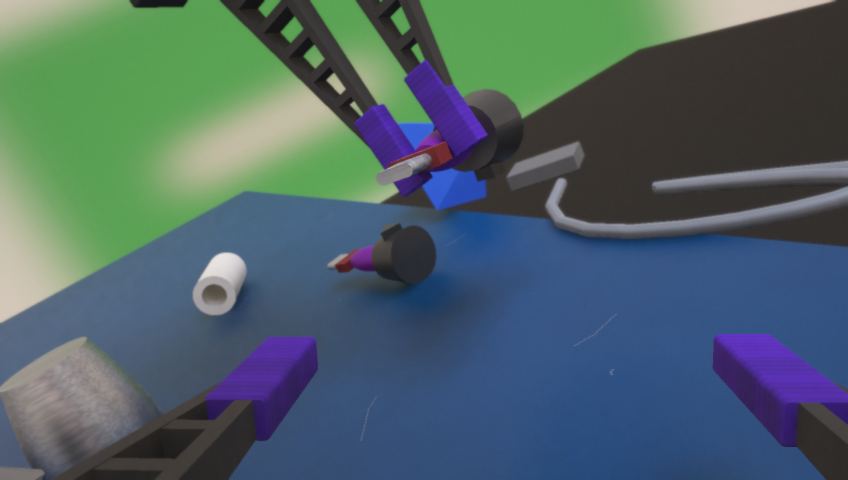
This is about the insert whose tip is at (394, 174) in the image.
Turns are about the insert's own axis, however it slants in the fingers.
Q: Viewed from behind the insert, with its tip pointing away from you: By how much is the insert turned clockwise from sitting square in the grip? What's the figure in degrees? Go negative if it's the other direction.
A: -15

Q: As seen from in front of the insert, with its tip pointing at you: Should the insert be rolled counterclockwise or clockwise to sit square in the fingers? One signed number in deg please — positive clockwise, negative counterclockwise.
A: -15

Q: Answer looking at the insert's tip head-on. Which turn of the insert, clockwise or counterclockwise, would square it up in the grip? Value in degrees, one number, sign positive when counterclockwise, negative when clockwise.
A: 15

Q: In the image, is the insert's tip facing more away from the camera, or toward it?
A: Toward
